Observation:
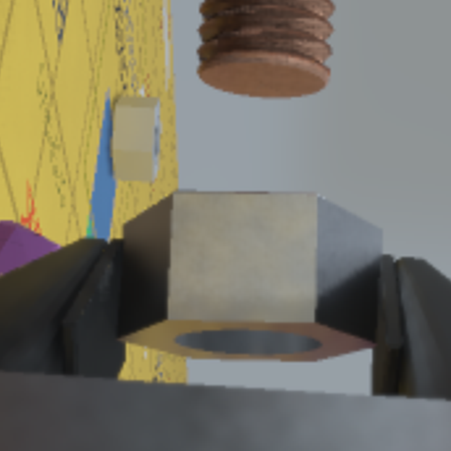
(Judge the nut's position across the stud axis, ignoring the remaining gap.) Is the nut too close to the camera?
Yes.
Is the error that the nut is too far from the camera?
No
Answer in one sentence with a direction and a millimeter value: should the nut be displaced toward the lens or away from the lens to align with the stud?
It should be displaced 2.1 mm away from the lens.
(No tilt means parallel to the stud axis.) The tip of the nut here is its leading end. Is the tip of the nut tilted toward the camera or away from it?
away
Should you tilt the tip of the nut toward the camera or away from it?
toward
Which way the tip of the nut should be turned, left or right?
It should be turned to the right.
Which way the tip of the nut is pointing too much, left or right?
It points too much to the left.
